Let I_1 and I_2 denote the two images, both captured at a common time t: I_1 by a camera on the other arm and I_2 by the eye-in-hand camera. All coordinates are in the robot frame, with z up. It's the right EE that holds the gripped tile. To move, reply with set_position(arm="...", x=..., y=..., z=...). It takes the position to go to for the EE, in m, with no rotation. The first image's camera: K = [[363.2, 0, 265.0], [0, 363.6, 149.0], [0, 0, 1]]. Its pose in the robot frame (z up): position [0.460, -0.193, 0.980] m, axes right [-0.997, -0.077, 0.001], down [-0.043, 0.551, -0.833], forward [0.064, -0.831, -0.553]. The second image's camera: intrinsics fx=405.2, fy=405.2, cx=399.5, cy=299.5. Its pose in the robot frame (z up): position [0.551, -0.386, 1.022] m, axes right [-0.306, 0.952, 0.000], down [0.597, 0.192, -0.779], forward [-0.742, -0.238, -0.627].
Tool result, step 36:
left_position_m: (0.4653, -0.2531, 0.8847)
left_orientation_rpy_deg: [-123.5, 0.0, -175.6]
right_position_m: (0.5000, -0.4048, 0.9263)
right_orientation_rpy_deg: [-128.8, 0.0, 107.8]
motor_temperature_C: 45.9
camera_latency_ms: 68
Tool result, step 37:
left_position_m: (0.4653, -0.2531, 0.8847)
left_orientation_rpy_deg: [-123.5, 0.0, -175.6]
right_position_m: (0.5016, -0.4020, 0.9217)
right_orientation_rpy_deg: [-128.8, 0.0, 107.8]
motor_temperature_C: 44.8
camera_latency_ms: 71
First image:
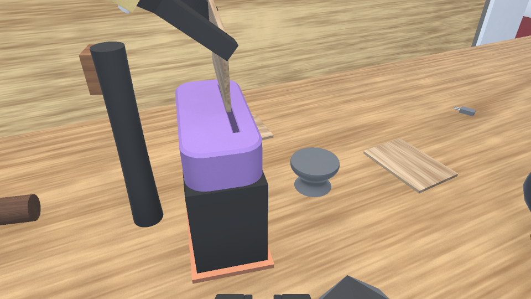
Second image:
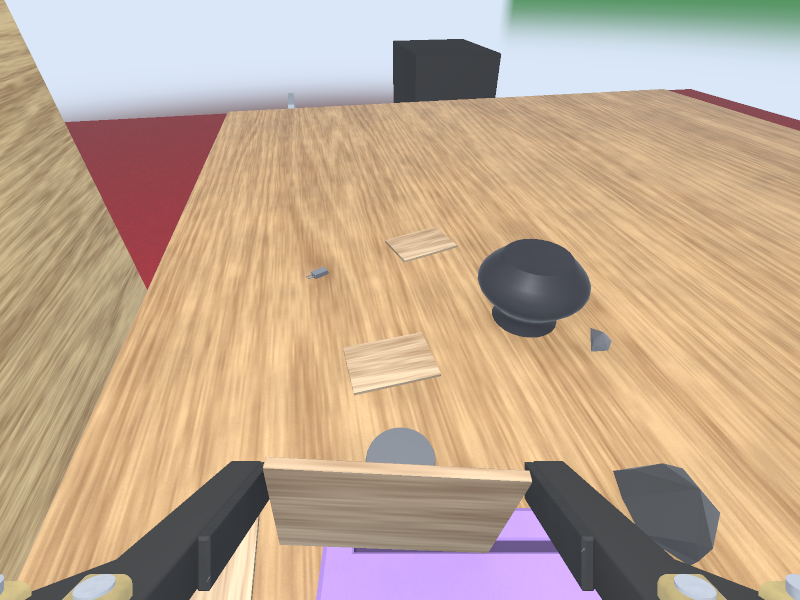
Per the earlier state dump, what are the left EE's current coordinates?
(0.4653, -0.2531, 0.8847)
